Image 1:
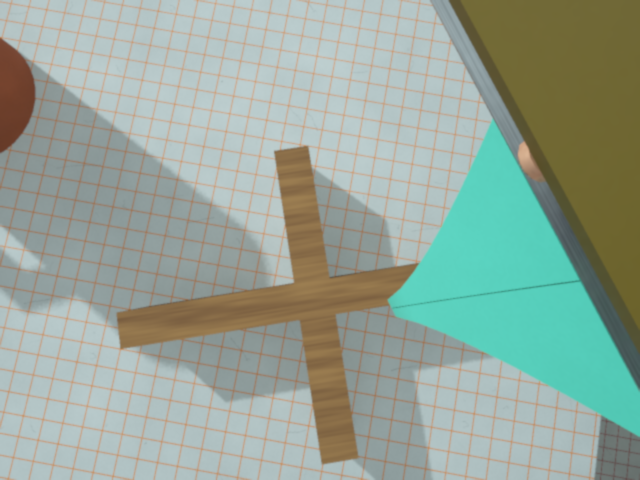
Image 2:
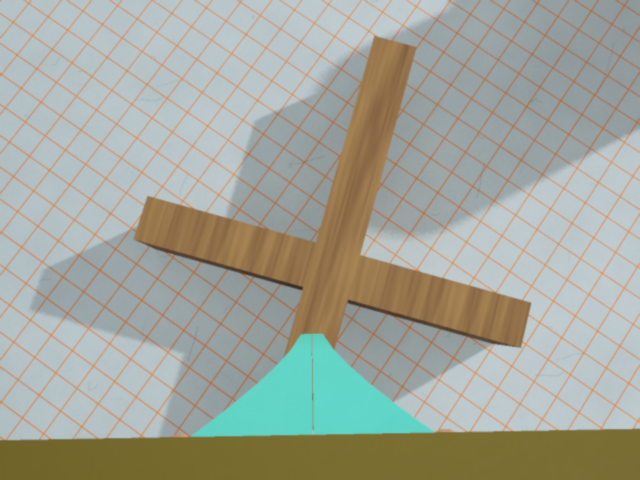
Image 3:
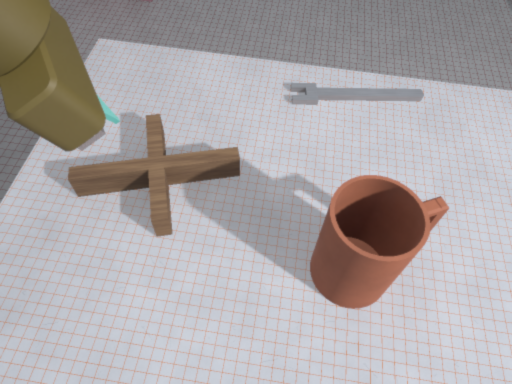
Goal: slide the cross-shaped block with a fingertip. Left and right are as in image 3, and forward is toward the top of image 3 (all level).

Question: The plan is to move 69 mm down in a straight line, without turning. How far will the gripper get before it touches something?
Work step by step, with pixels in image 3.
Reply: Path of the gripper's tip: (117, 121) to (134, 169)
Height above the table: 92 mm to 23 mm
After 62 mm, a finger hits the cross-shaped block at (131, 165).
Answer: About 62 mm
